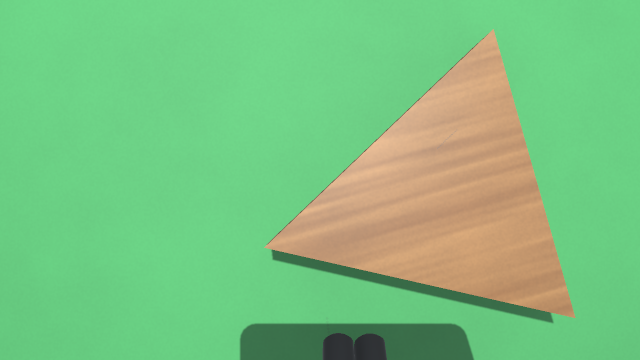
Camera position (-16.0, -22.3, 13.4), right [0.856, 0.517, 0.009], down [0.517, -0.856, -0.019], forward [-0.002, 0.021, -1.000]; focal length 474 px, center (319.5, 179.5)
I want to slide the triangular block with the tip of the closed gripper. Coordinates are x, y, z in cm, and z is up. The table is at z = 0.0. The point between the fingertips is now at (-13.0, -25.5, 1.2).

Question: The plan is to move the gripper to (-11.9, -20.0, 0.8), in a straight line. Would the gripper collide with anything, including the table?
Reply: Yes

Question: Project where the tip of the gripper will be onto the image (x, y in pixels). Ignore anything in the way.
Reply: (488, 195)

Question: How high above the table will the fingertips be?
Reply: 0.8 cm

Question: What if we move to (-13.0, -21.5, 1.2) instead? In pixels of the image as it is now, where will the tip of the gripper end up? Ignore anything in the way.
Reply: (431, 223)
